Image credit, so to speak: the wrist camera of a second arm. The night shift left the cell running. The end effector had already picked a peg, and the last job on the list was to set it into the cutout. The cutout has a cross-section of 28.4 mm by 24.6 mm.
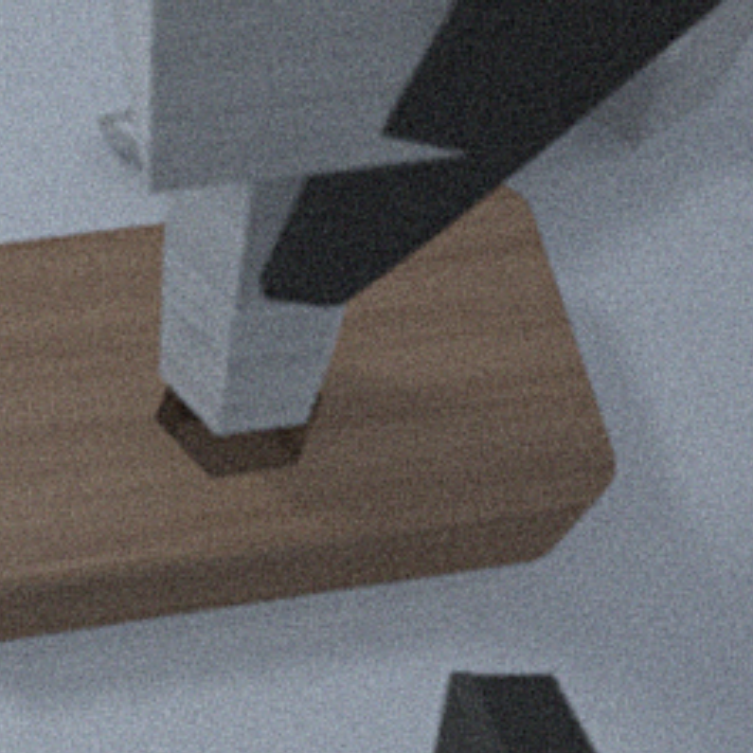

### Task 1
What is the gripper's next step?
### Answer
It's lined up and straight, so push it straight in.

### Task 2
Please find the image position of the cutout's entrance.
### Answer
x=239, y=406

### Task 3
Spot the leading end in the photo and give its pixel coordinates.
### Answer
x=246, y=365

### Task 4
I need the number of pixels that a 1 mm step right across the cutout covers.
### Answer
6.1

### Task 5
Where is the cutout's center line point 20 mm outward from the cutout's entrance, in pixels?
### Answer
x=252, y=330

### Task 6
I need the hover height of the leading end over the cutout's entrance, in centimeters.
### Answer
1.1

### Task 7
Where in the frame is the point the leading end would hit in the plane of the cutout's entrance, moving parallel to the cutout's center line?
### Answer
x=239, y=406

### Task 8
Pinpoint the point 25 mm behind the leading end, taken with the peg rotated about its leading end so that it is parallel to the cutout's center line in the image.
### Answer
x=265, y=252

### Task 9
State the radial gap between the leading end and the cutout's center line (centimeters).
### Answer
0.0
